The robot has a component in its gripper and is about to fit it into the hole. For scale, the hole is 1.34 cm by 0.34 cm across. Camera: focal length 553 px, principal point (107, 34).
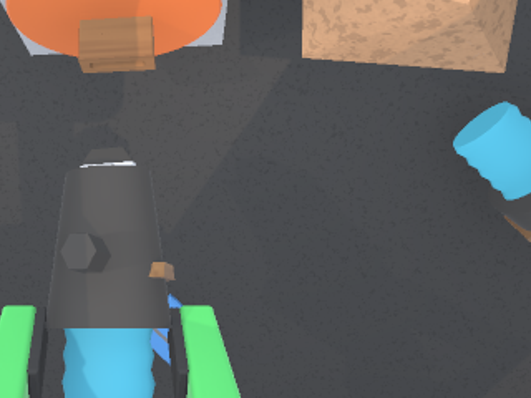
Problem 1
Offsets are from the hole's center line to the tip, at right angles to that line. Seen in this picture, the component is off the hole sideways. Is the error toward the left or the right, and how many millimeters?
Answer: Toward the left, 2.3 mm
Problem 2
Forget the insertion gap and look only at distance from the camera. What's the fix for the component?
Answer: Move it toward the camera.
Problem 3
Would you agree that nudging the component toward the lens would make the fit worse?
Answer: No
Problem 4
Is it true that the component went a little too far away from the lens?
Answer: Yes
